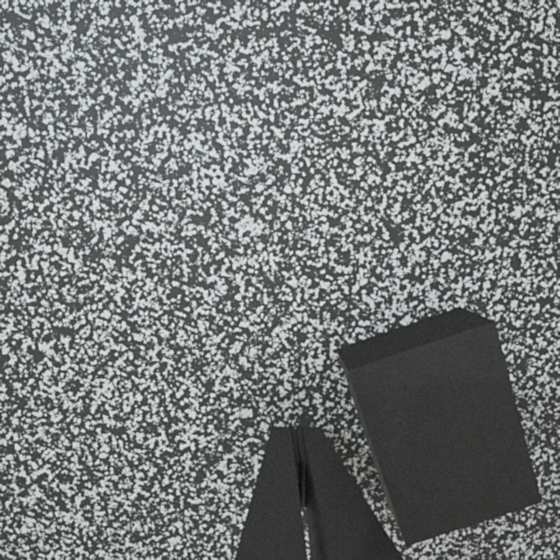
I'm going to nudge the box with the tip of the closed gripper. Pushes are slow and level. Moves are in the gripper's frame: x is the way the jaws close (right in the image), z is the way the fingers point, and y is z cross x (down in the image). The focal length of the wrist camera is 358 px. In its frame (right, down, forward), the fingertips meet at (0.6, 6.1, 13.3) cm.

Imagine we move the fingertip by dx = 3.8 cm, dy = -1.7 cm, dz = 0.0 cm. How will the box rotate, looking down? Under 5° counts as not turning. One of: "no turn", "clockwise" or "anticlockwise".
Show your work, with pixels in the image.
The push goes from (295, 444) to (400, 402).
In the image, it goes mostly right.
The center of mass is at (434, 422).
The push's line passes above the center of mass.
Pushing right, above the center of mass, turns it clockwise.
Answer: clockwise
